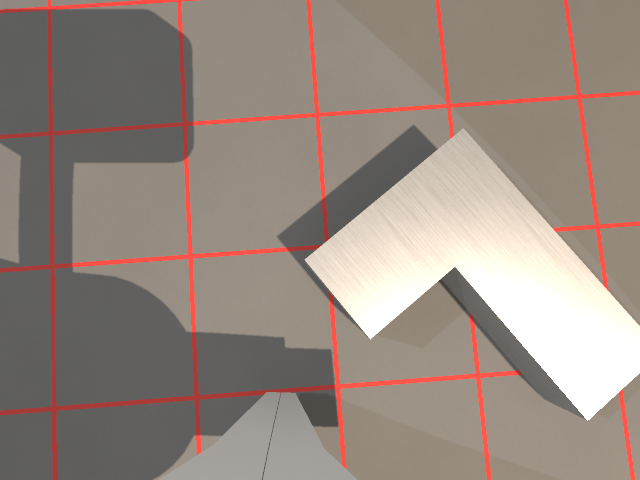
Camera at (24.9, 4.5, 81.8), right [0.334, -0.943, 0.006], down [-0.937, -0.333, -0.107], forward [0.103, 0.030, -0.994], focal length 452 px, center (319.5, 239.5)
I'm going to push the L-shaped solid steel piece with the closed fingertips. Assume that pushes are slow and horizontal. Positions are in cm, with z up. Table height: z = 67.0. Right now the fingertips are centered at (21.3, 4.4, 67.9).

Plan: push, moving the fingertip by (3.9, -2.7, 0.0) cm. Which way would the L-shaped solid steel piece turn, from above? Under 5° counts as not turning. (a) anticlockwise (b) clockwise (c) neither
c

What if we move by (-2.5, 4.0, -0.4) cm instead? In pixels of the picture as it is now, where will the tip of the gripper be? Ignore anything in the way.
(131, 434)
